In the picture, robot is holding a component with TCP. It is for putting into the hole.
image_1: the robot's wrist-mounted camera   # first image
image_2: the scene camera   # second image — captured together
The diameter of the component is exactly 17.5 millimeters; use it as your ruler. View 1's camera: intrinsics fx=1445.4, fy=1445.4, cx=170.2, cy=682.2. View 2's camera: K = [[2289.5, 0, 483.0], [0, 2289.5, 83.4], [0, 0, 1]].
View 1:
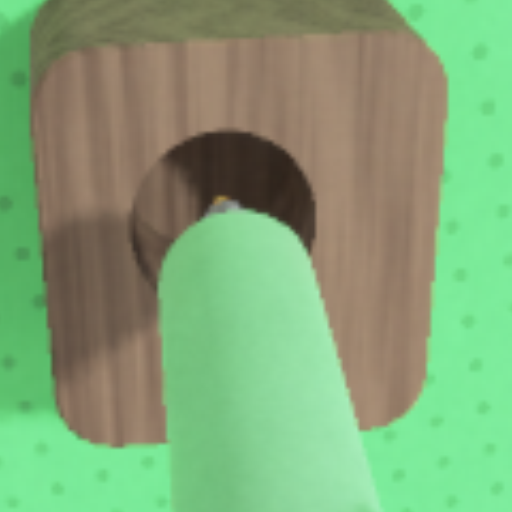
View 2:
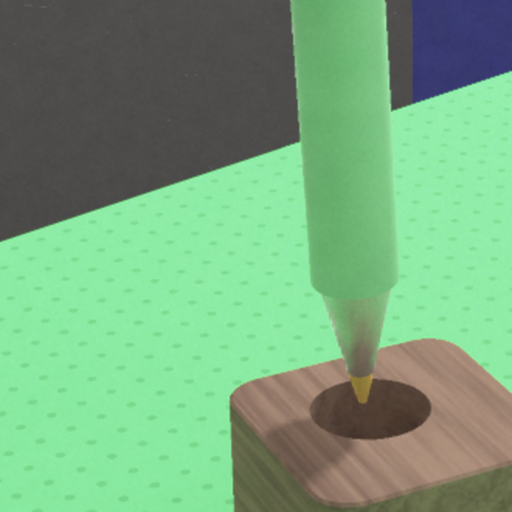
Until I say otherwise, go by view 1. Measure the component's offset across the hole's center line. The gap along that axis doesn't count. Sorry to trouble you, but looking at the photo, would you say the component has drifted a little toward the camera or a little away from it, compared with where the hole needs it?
toward

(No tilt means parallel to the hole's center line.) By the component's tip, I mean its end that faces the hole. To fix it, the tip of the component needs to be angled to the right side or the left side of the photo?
It needs to be angled to the left side.

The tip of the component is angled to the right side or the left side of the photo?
It is angled to the right side.
